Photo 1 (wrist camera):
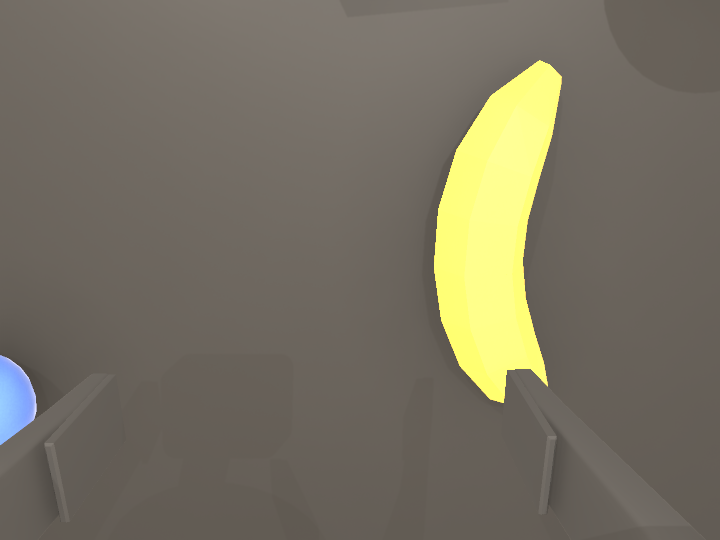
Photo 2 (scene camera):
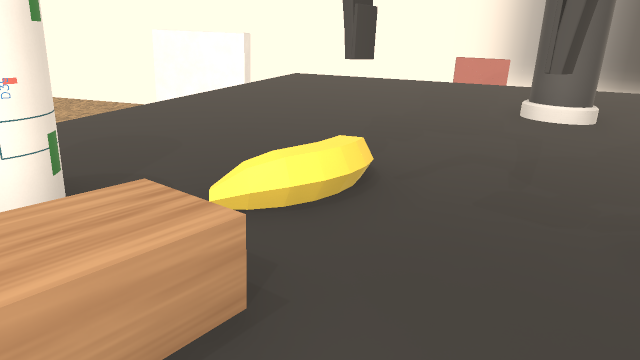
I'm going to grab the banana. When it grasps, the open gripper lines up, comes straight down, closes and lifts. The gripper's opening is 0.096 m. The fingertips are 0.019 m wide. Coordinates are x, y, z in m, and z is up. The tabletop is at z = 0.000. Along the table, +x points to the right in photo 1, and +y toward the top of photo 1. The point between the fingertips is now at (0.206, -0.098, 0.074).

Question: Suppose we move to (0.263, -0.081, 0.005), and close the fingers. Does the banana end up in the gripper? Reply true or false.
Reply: true
